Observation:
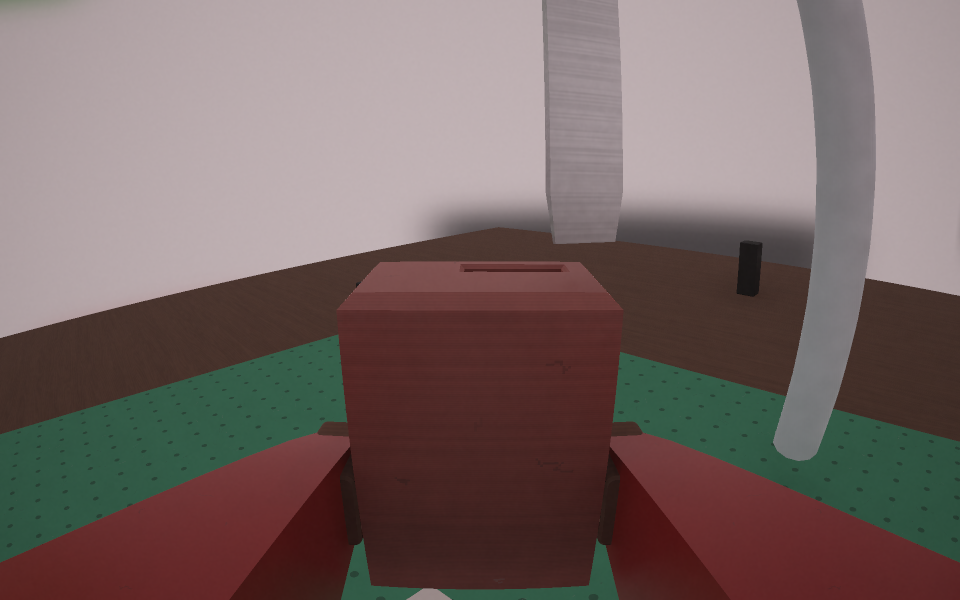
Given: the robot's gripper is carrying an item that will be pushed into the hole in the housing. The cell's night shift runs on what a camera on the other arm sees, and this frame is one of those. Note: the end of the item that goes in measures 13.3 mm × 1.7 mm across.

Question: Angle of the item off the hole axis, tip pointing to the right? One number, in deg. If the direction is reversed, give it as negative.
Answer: 1
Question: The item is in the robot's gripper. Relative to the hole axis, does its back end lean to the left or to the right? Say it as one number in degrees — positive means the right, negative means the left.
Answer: -1
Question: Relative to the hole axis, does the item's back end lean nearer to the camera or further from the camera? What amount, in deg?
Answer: 3° further
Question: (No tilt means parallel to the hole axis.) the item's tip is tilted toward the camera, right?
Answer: yes
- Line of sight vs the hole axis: 78°
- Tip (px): (584, 242)
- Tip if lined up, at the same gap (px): (514, 242)
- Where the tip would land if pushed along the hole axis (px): (583, 268)
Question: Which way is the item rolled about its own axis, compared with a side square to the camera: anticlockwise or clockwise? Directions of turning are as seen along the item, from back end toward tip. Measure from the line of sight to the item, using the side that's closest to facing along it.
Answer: Anticlockwise
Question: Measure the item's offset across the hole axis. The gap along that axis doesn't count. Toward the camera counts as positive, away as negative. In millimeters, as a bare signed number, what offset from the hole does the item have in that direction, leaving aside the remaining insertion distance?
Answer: -1.7
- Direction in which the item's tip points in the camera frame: [0.01, 0.98, 0.21]
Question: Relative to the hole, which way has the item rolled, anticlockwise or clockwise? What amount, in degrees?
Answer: 18° anticlockwise
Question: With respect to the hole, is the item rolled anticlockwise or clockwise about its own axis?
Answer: Anticlockwise
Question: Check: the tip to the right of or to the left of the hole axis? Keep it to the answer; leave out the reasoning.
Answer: Right
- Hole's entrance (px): (513, 267)
